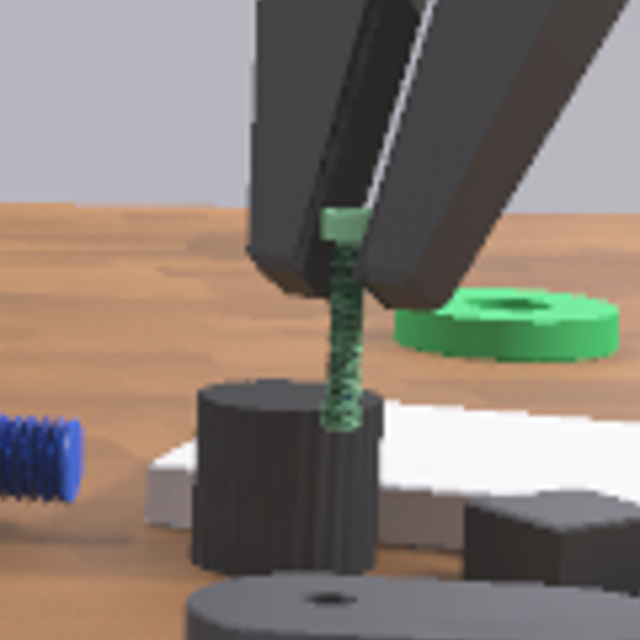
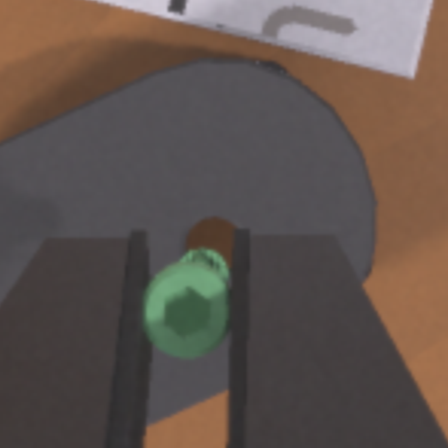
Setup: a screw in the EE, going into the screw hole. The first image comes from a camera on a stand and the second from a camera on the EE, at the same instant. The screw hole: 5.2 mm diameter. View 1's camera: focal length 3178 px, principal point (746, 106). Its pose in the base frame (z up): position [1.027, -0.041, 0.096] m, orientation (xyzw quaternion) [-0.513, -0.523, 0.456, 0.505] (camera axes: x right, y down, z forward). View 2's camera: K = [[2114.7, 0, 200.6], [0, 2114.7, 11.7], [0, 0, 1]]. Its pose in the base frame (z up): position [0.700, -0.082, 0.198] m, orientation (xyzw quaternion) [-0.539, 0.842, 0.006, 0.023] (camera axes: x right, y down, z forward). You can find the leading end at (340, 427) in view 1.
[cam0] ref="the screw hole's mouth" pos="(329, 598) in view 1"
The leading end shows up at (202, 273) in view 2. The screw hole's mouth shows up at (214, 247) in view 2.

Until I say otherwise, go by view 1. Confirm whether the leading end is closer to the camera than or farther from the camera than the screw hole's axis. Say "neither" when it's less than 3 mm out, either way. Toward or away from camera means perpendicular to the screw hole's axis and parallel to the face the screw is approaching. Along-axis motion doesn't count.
neither

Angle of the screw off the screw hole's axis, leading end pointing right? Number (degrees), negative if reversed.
0
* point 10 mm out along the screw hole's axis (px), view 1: (334, 507)
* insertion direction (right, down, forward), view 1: [-0.06, 1.00, 0.07]
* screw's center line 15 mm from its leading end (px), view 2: (193, 296)
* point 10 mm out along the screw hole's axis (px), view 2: (209, 258)
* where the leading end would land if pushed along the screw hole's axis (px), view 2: (212, 249)
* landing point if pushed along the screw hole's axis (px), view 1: (332, 598)
